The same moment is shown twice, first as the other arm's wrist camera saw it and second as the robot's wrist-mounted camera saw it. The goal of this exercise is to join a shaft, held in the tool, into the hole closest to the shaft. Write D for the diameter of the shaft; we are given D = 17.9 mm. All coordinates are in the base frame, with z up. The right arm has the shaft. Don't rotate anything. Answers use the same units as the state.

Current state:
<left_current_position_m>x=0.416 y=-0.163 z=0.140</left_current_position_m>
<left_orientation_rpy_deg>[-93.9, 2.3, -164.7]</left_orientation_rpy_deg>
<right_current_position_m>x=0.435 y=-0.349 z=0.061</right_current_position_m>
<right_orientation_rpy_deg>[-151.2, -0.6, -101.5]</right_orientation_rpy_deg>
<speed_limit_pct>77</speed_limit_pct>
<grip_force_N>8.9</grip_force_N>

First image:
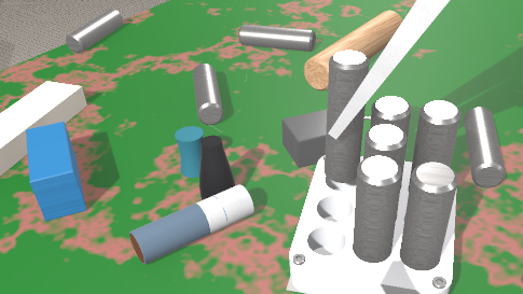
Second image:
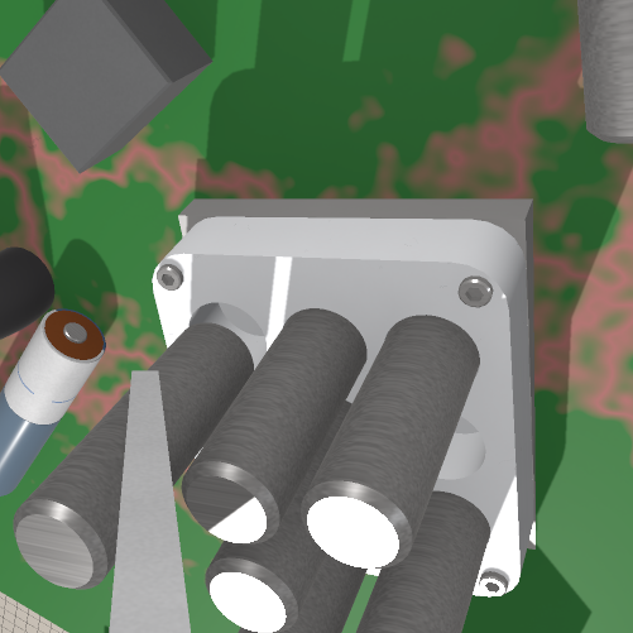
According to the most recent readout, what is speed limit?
77%
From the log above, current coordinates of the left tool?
x=0.416 y=-0.163 z=0.140
